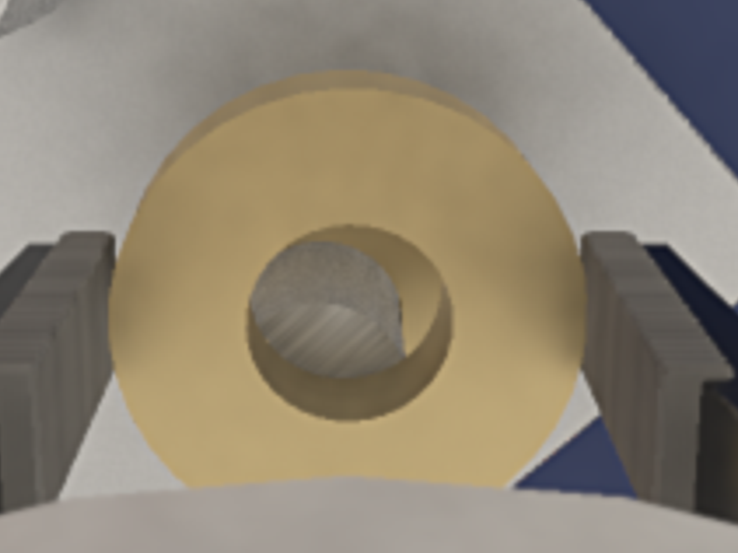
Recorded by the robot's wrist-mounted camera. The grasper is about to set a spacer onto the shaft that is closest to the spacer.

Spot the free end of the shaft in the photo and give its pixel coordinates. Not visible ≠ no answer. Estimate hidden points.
(317, 391)
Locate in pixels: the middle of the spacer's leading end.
(345, 288)
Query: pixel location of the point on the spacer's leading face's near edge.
(354, 69)
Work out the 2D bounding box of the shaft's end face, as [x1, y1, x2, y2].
[225, 303, 408, 476]
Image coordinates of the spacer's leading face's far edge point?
(337, 491)
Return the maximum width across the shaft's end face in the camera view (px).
183 px
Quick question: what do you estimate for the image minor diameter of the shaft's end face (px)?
172 px
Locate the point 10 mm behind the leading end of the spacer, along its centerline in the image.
(348, 316)
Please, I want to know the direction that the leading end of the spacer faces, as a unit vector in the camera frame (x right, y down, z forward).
[-0.04, -0.21, 0.98]
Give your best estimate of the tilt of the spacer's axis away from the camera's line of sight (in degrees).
19°
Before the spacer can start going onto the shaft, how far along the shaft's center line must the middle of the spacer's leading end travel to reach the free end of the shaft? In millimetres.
1 mm
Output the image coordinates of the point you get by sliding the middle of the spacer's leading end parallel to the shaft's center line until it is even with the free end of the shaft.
(345, 284)
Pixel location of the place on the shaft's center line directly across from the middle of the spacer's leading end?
(316, 395)
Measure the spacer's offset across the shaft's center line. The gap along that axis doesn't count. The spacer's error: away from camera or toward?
Toward the camera.
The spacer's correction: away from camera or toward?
Away from the camera.
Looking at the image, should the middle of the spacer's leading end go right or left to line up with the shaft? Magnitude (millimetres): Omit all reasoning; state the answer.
left, 3 mm
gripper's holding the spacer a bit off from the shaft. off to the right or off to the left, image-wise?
to the right
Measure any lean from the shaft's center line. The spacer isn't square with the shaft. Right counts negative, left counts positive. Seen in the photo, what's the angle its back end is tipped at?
-3°
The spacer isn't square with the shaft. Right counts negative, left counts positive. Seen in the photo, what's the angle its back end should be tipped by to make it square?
3°
